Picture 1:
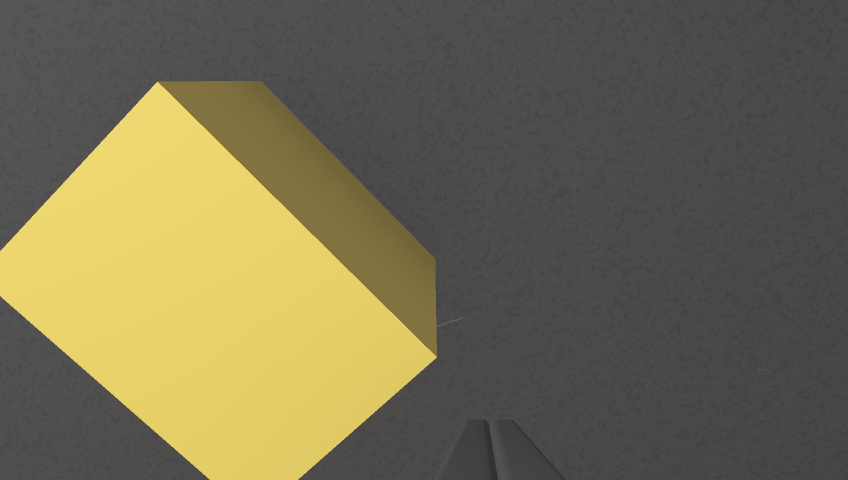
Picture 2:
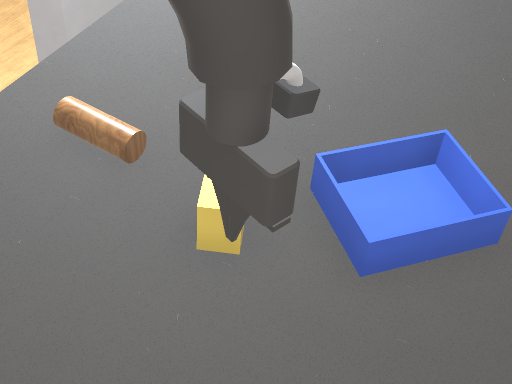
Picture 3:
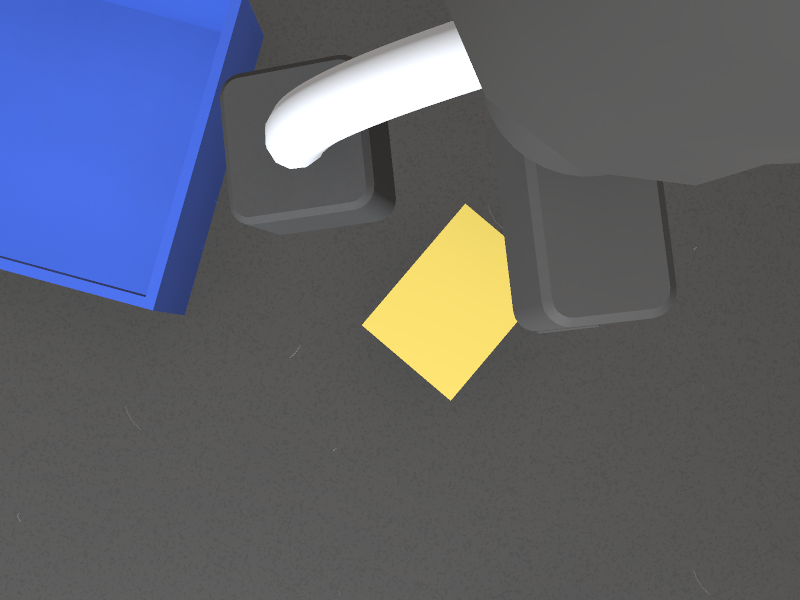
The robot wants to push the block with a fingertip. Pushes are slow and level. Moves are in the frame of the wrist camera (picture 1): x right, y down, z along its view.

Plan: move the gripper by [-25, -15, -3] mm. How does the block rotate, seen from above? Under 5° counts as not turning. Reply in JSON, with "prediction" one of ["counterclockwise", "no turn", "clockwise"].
{"prediction": "no turn"}

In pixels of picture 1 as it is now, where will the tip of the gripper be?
[348, 353]

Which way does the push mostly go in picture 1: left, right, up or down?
left

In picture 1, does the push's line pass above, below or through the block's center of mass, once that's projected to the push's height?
Through it
